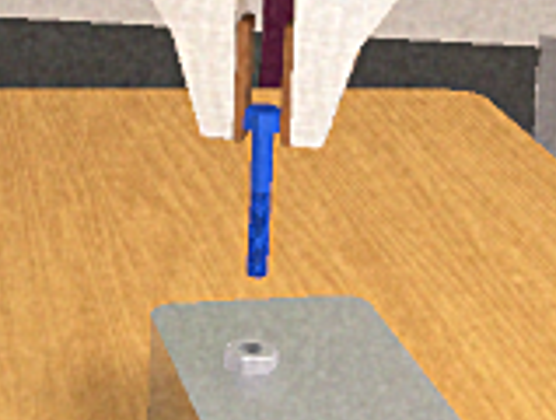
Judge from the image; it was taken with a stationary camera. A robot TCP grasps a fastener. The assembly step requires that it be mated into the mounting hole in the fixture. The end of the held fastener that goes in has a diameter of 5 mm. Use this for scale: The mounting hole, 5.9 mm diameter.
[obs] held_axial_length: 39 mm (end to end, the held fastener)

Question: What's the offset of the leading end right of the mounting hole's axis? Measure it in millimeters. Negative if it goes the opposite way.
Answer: 0.4

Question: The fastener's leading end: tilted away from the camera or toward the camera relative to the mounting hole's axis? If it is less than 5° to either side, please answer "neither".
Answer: neither

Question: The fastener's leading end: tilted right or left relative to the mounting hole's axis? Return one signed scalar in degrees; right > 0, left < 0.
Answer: 1
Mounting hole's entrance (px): (251, 347)
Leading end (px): (257, 273)
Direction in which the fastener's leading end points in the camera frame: [-0.06, 0.94, 0.35]
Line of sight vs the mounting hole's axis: 66°
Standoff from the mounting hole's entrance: 17.6 mm
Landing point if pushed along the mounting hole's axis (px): (253, 345)
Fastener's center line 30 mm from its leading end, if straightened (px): (263, 147)
